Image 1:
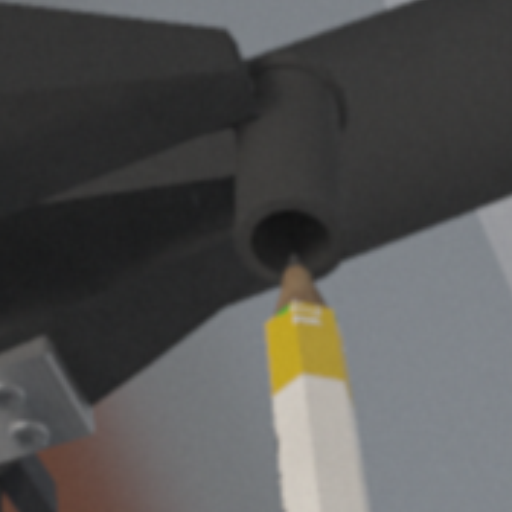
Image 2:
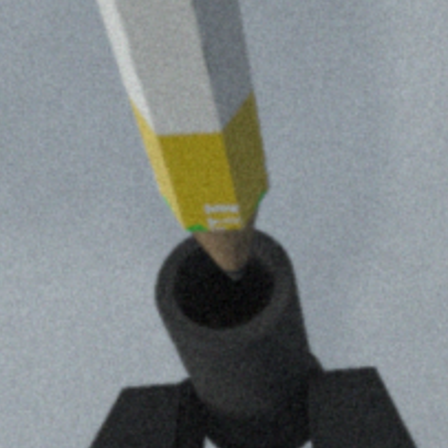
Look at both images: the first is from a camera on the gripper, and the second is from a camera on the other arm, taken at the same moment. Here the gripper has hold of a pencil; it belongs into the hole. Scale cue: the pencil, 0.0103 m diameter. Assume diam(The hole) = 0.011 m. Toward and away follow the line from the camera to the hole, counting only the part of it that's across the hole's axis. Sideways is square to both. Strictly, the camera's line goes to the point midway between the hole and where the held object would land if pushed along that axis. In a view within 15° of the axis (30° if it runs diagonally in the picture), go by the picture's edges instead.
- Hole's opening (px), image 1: (291, 243)
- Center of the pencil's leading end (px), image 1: (294, 257)
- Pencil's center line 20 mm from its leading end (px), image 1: (307, 352)
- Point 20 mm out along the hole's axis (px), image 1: (294, 337)
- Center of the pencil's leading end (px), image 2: (237, 276)
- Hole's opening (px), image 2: (224, 283)
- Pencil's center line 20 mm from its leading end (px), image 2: (208, 162)
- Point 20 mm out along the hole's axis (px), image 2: (190, 182)
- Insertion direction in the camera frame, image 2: [-0.01, 0.52, 0.85]
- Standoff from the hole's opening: 1.3 mm
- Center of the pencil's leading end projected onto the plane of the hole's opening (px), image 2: (238, 282)
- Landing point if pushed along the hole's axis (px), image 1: (294, 252)
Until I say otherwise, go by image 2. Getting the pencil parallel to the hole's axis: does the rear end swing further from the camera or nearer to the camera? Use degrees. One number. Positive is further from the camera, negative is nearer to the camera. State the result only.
-3
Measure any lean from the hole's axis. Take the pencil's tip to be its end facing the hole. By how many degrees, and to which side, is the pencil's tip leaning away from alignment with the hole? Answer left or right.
2 degrees, left
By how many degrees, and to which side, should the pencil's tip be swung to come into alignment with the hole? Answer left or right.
2 degrees, right
